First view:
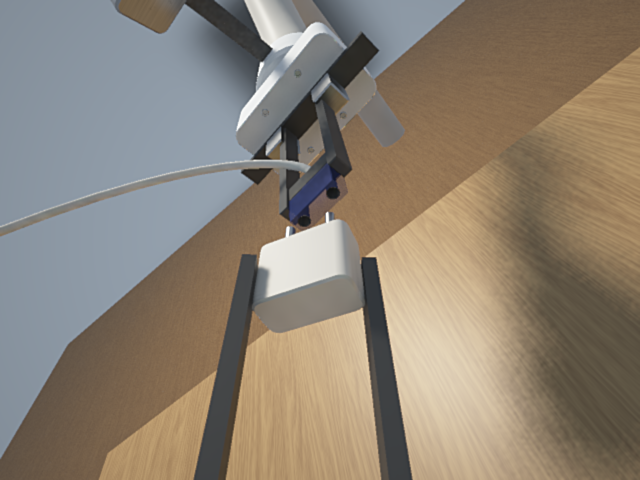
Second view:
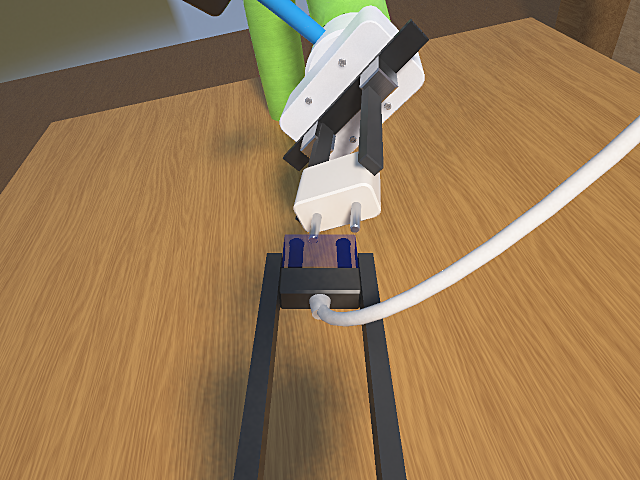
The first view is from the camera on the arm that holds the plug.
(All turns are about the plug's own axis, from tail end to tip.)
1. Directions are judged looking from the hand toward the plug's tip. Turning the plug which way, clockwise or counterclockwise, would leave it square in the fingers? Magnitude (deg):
Clockwise, 26.5°
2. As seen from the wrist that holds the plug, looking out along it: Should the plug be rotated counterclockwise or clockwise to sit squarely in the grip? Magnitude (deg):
Clockwise, 26.5°
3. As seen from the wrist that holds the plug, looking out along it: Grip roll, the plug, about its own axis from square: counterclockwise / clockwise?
Counterclockwise
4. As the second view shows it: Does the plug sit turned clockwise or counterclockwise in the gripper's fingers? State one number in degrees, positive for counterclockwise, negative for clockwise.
-26.5
